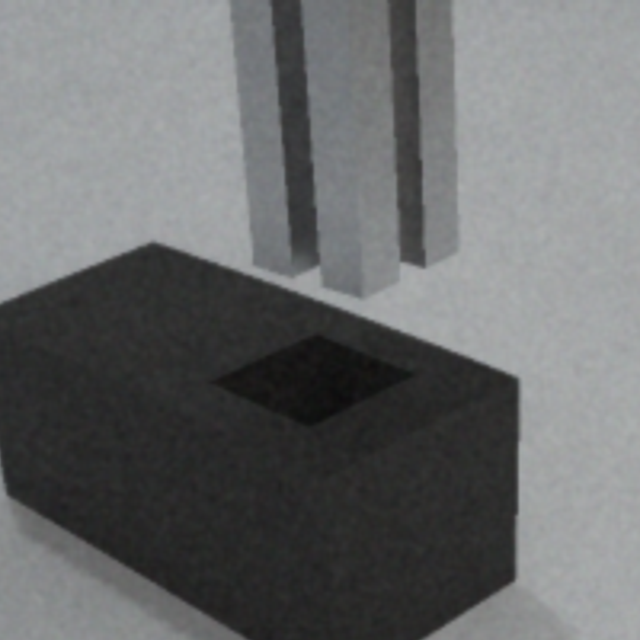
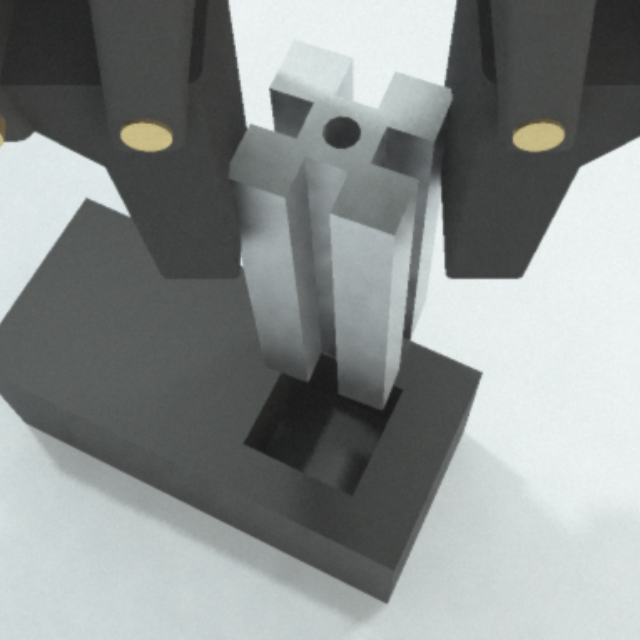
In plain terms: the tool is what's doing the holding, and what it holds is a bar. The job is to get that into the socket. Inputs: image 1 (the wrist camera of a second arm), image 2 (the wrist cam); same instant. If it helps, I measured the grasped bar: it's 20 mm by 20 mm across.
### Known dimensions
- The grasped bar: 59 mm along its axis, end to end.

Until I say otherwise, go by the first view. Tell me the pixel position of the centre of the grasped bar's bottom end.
(356,258)
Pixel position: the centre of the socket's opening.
(312,377)
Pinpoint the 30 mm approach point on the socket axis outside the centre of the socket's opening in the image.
(299,174)
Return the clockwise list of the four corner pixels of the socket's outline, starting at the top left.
(208,382), (315,333), (417,374), (309,427)
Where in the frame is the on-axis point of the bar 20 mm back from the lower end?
(348,122)
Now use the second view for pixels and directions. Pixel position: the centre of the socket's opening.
(324,416)
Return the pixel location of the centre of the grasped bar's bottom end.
(346,333)
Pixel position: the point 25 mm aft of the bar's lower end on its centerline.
(345,266)
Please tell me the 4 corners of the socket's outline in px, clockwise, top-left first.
(297,342), (403,389), (352,496), (242,443)
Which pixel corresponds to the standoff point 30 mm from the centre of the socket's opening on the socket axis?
(319,351)
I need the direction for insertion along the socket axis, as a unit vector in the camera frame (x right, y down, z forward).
[0.01, 0.46, 0.89]
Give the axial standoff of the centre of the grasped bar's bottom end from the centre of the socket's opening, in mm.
14.6 mm
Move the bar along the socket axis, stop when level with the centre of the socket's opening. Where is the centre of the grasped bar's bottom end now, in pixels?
(346,365)
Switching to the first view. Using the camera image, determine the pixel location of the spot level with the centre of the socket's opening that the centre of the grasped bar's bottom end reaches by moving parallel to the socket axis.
(361,352)
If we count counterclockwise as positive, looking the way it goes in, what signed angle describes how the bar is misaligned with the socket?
4°
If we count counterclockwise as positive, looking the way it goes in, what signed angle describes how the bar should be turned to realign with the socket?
-4°
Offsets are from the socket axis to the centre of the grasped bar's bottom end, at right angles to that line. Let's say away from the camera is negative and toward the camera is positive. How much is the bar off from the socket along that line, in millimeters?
-7.2 mm
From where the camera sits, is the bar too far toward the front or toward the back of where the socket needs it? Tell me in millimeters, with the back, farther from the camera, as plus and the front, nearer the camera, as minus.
+7.2 mm
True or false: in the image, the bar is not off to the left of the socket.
True
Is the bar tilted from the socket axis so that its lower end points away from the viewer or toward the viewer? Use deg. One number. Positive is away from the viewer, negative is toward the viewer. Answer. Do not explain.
0
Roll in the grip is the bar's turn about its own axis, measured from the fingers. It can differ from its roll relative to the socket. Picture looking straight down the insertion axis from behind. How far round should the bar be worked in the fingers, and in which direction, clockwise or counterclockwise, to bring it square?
22° counterclockwise
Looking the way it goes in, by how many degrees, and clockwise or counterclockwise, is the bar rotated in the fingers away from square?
It's rotated 22° clockwise away from square.
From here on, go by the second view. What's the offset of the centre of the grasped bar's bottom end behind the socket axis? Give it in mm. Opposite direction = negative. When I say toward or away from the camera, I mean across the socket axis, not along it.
9.1
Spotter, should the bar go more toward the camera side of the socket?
Yes
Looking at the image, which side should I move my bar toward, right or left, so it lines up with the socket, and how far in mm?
Left, 4.2 mm
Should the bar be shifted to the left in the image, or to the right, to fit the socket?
It should be shifted to the left.
